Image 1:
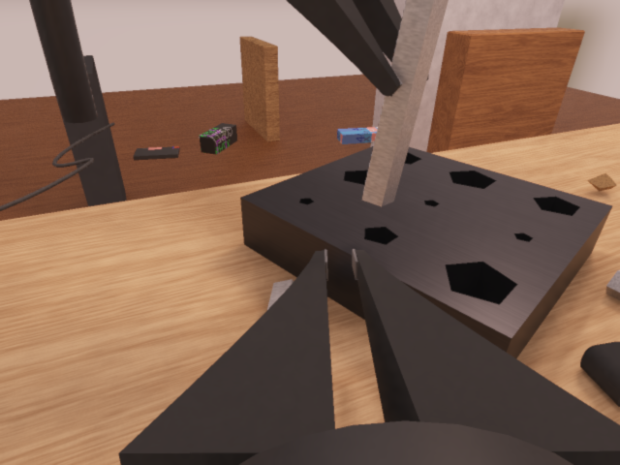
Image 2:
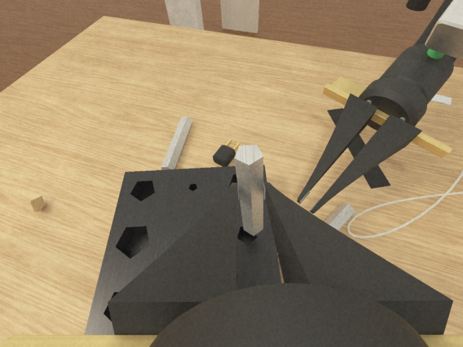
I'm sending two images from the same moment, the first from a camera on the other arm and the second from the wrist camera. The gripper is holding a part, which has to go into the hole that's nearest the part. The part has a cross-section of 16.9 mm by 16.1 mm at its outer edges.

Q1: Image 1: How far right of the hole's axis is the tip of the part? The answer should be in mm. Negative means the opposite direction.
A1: -3.9
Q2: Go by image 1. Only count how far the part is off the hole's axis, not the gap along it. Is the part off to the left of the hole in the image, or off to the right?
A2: It's off to the left.
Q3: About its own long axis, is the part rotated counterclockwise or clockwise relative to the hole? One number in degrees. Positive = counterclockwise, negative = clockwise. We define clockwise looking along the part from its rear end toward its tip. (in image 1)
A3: -2
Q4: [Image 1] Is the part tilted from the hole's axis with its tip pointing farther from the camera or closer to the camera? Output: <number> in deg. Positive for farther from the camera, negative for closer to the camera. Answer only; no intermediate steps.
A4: 0
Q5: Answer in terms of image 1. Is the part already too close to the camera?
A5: Yes
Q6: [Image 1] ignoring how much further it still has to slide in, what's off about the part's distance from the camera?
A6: it's too close
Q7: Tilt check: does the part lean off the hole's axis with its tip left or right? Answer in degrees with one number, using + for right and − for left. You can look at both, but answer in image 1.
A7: -6
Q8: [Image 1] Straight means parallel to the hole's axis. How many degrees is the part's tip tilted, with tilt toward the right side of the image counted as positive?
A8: -6°
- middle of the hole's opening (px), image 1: [379, 234]
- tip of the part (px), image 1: [376, 198]
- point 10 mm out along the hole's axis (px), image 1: [381, 218]
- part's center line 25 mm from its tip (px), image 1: [387, 152]
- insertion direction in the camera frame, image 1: [-0.02, 0.85, 0.52]
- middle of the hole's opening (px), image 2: [246, 234]
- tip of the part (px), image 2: [253, 226]
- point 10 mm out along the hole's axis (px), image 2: [247, 230]
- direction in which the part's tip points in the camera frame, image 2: [0.10, 0.63, 0.77]
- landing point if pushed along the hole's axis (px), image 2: [252, 235]
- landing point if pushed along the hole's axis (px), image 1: [372, 237]
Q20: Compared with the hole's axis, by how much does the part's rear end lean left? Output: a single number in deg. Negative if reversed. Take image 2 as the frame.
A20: +4
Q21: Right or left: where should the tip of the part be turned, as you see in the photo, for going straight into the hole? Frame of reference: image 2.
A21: left
